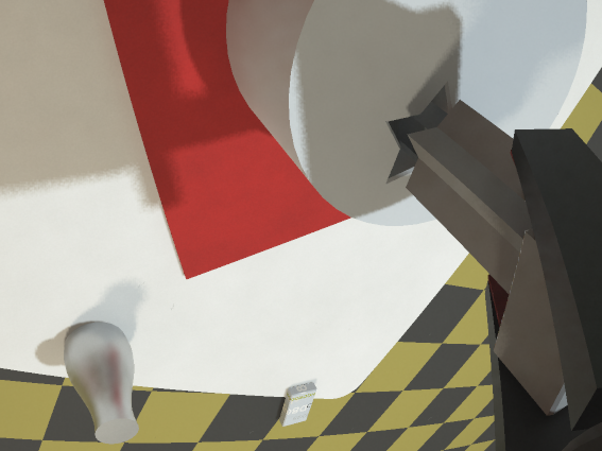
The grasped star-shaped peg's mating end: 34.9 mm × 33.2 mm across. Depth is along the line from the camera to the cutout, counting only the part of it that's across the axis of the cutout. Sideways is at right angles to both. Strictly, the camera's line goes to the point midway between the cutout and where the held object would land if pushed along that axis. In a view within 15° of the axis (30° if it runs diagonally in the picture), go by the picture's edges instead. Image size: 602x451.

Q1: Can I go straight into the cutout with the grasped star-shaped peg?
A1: Yes. It's lined up and straight, so guide it straight in.
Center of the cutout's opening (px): (429, 138)
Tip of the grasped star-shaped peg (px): (442, 148)
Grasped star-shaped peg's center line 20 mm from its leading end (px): (480, 180)
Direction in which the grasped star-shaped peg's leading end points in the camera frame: [-0.40, -0.56, 0.72]
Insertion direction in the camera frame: [-0.39, -0.56, 0.73]
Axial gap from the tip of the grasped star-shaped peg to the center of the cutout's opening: 8 mm
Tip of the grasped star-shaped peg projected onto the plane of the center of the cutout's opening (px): (430, 137)
